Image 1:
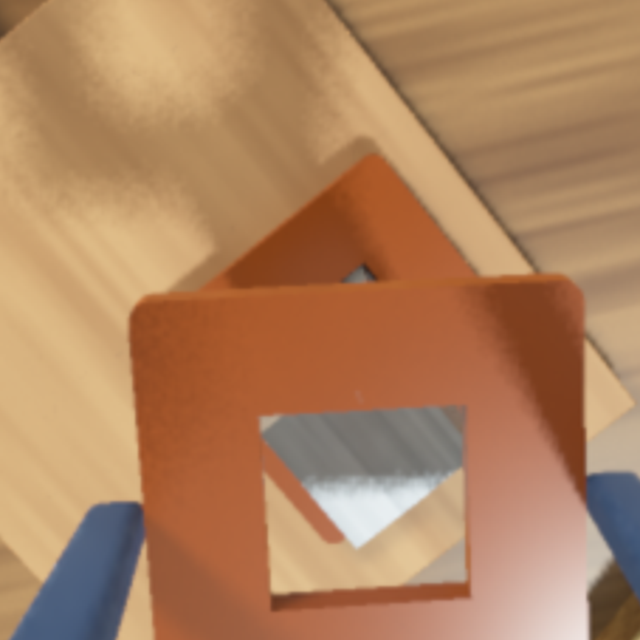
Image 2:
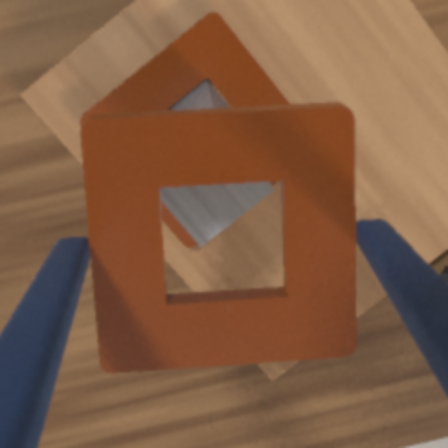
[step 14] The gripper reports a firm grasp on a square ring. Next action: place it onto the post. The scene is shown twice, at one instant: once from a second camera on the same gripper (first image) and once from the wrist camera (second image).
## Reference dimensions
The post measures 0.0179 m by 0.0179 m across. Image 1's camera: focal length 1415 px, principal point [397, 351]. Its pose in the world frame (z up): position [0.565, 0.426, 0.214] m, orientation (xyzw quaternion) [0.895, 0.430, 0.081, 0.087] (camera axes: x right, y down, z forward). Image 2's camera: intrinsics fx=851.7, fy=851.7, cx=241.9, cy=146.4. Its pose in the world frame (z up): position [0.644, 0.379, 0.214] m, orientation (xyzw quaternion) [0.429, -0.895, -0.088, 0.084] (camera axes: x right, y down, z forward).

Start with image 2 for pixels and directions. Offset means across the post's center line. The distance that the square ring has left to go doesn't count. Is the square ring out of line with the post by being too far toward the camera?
No
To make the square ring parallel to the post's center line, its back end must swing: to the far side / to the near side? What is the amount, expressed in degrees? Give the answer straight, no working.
0°
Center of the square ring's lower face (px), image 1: [365, 494]
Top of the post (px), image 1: [369, 444]
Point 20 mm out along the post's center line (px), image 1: [379, 502]
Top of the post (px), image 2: [208, 184]
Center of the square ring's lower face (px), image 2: [222, 234]
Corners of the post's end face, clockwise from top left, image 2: [141, 177], [215, 119], [273, 190], [200, 247]
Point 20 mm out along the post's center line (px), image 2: [212, 216]
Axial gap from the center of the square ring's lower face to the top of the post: 23.4 mm
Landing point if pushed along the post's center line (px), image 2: [216, 194]
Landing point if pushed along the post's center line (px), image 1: [355, 428]
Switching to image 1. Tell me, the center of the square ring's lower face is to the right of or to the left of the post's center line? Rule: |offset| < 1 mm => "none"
Left
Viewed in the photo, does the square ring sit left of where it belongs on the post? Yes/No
Yes
